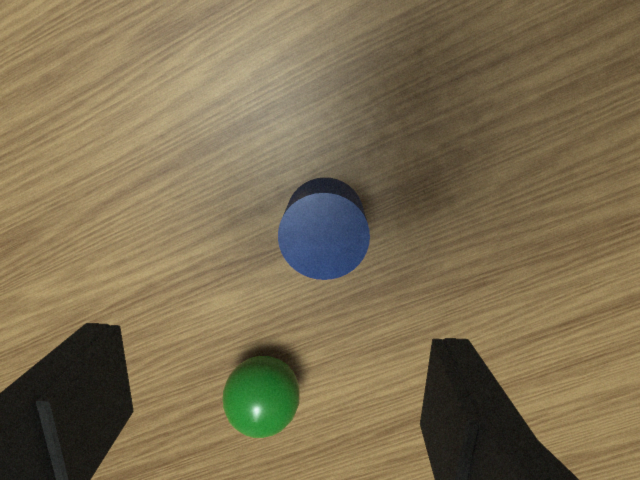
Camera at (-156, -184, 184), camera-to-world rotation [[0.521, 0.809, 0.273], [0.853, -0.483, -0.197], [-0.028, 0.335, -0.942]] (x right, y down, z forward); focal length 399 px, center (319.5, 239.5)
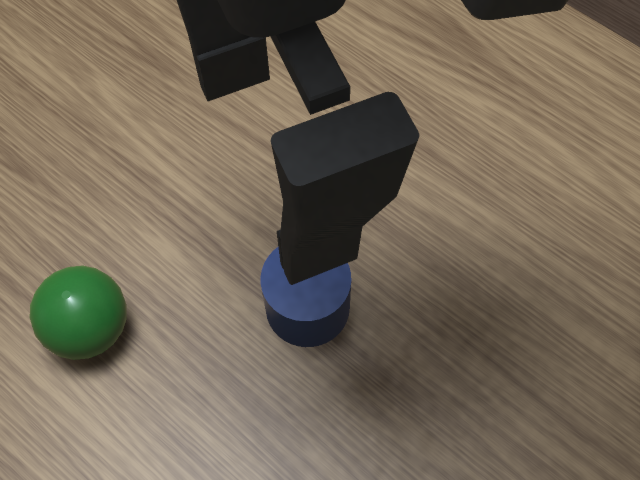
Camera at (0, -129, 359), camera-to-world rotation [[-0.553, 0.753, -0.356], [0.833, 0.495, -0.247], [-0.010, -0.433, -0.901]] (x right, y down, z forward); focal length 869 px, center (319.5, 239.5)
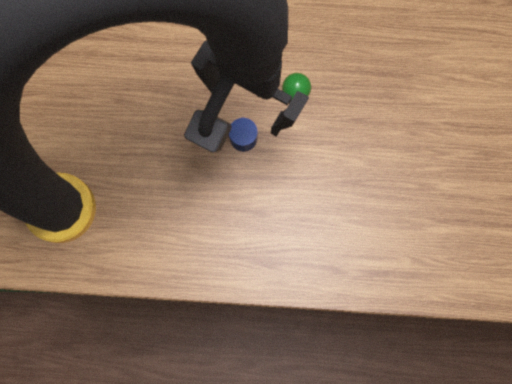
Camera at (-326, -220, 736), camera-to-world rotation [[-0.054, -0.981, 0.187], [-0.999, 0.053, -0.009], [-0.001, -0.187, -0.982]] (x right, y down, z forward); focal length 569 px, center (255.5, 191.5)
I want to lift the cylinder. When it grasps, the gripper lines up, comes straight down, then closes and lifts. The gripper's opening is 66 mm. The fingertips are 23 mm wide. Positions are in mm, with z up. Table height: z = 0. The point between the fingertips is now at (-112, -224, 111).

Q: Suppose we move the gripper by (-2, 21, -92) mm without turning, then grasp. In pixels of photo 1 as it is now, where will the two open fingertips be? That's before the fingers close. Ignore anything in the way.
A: (264, 207) and (418, 213)

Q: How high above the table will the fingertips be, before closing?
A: 19 mm

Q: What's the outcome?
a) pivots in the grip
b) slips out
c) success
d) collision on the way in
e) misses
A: c

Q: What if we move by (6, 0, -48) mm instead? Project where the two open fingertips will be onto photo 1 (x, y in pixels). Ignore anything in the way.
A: (207, 291) and (401, 299)

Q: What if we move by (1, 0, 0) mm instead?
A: (132, 373) and (427, 386)

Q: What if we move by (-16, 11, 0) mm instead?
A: (118, 289) and (439, 302)

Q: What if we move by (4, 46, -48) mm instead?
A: (320, 220) and (530, 228)

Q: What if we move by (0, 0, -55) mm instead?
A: (203, 269) and (390, 277)

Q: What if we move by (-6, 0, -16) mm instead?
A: (142, 312) and (400, 323)

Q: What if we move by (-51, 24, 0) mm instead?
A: (43, 103) and (418, 116)
